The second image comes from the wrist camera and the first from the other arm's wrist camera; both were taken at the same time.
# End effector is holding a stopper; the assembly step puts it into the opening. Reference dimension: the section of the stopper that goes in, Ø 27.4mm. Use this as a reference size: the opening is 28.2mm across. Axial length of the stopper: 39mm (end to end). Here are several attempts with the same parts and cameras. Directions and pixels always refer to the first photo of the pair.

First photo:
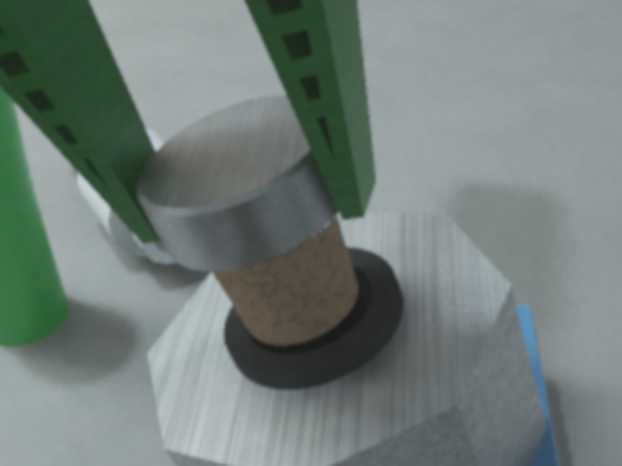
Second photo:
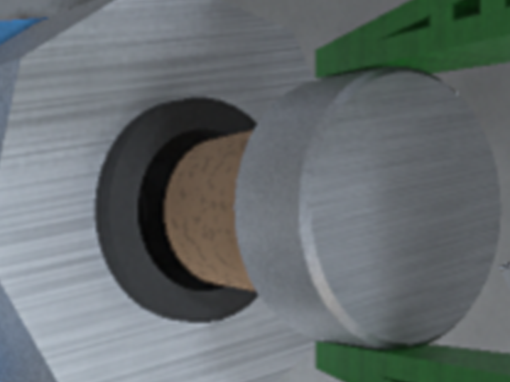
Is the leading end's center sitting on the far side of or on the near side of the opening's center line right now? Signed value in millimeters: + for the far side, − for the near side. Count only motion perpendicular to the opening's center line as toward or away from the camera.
-1.6
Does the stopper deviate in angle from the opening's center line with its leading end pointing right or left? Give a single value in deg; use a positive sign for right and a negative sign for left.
0
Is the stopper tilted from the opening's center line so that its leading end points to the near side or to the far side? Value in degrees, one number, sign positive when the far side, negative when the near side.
0

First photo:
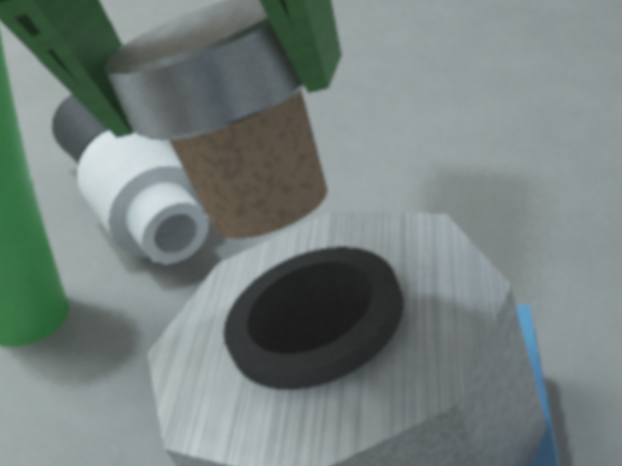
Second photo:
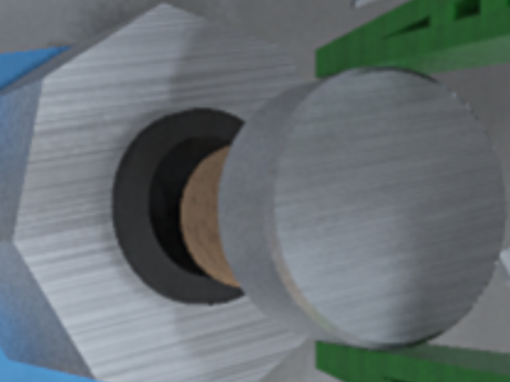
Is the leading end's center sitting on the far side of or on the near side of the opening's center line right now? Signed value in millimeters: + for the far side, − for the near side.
7.9
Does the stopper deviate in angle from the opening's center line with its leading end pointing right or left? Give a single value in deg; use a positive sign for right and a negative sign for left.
-3
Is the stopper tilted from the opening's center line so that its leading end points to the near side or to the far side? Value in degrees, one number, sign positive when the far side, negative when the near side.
-7

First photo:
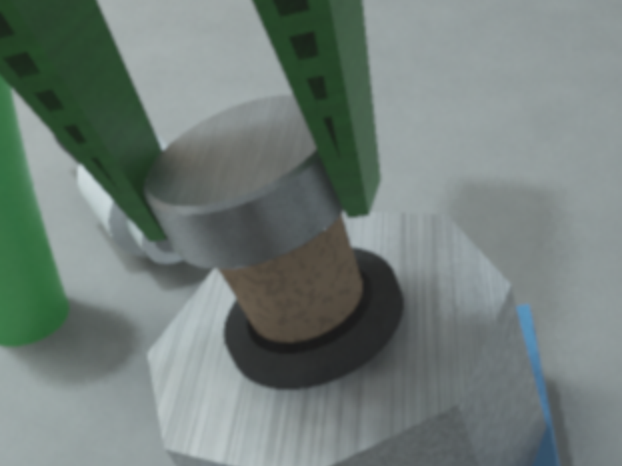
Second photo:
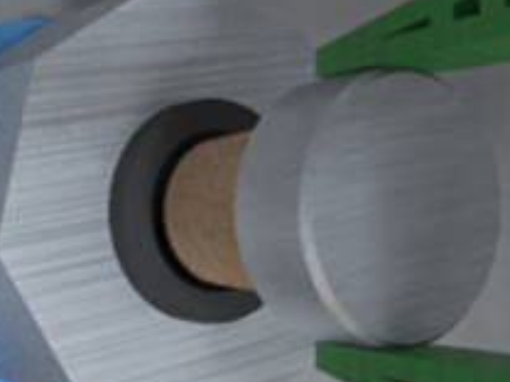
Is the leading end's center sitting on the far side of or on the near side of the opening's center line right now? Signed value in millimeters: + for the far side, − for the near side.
0.0
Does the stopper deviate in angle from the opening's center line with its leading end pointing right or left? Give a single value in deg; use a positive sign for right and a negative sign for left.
0
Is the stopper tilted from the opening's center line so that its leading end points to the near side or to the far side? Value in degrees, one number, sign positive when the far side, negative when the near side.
0
